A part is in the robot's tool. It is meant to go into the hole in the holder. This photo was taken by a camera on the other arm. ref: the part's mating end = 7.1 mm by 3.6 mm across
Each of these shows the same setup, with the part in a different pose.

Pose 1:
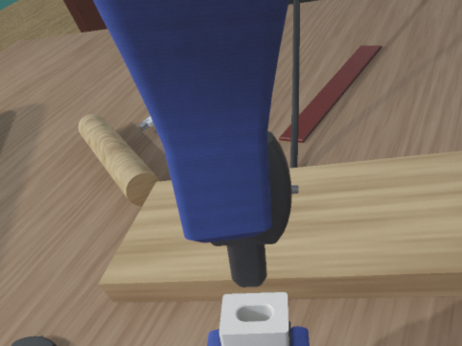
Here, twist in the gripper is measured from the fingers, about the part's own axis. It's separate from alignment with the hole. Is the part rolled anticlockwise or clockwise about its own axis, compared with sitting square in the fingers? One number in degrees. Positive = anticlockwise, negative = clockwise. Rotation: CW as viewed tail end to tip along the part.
-9
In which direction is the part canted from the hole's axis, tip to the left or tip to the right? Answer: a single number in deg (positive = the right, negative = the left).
0
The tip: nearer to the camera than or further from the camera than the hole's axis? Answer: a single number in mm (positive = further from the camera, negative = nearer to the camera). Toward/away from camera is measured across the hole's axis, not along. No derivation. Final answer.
-0.2
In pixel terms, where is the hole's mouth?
(254, 312)

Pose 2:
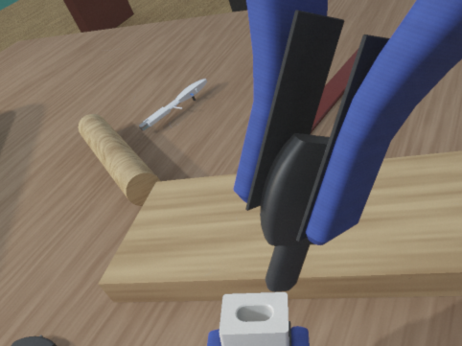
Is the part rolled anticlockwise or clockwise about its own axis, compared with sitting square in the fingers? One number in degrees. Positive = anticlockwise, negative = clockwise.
-29
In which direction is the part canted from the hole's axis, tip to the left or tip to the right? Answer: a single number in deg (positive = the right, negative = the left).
-17
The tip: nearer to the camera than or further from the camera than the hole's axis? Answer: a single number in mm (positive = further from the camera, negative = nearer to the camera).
0.2
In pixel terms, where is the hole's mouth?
(254, 312)

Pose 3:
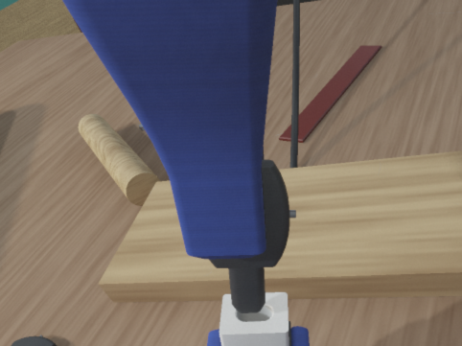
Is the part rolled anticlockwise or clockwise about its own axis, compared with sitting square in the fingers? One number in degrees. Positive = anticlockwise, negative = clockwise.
0
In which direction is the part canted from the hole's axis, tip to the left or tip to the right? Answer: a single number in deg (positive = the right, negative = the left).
-2
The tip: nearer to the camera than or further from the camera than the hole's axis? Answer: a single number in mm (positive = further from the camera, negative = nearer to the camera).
-0.9
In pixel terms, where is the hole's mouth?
(254, 312)

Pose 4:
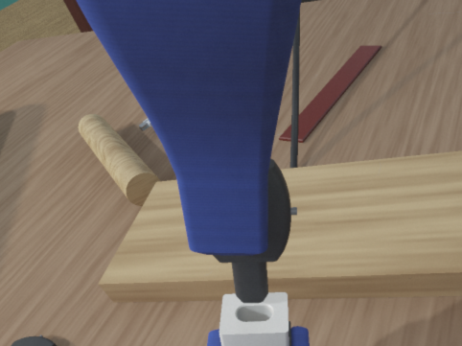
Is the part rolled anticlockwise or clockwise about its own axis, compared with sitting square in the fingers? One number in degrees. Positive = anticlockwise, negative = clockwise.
0
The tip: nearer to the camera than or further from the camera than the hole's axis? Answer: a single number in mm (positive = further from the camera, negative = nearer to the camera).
2.0
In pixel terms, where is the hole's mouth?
(254, 312)

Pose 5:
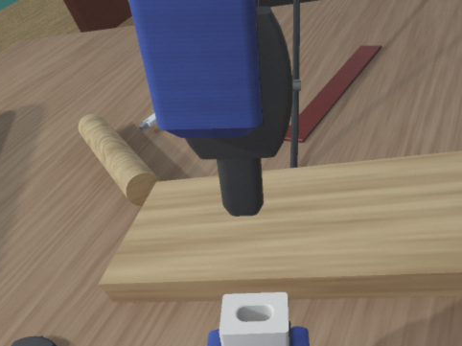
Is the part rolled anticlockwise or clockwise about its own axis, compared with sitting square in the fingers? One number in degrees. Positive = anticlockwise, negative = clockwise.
0
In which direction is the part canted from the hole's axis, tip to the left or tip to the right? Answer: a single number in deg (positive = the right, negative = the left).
0
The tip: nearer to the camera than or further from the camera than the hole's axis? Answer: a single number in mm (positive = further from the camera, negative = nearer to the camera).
0.0
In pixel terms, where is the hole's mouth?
(254, 312)

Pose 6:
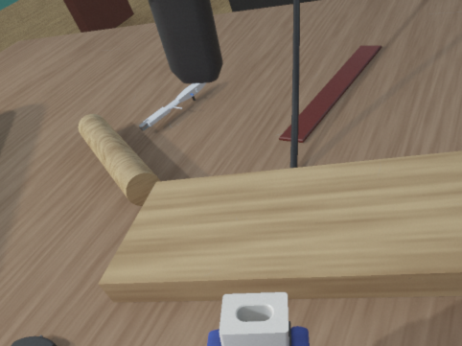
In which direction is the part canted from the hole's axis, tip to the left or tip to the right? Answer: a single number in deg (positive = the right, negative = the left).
5
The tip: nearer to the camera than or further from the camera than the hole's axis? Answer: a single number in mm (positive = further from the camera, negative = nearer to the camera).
-0.8
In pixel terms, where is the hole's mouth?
(254, 312)
